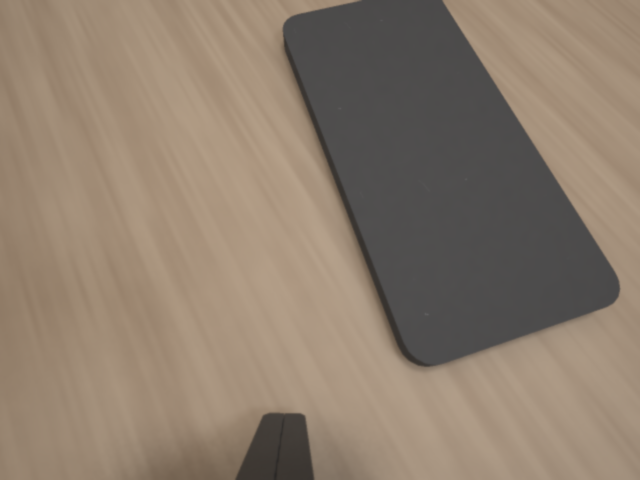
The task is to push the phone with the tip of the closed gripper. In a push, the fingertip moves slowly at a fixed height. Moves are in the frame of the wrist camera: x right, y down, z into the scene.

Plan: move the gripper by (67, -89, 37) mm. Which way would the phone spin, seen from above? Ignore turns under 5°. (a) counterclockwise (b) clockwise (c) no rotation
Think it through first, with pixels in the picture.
The push goes from (284, 417) to (459, 155).
In the picture, it goes mostly up.
The center of mass is at (422, 143).
The push's line passes right of the center of mass.
Pushing up, right of the center of mass, turns it counterclockwise.
Answer: a

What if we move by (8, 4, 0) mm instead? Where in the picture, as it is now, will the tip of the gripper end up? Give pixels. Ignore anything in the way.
(311, 430)

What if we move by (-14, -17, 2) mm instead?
(239, 359)

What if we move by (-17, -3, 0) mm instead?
(230, 407)

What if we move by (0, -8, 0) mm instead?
(284, 392)

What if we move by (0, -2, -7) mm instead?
(282, 421)
